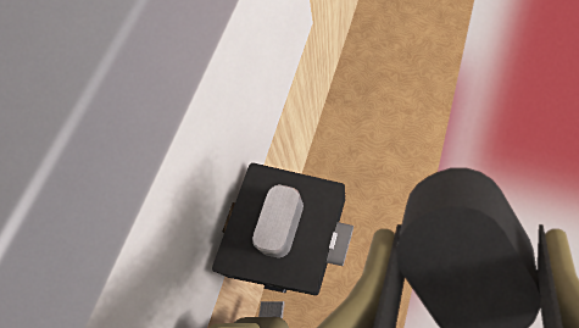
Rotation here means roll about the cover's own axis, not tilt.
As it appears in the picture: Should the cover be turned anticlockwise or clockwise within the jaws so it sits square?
clockwise
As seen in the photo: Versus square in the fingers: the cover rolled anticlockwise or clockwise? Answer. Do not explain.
anticlockwise
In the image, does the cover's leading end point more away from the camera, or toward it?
away
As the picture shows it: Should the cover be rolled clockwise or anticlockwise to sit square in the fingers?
clockwise
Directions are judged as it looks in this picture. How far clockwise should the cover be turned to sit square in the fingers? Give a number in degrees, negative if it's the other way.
28
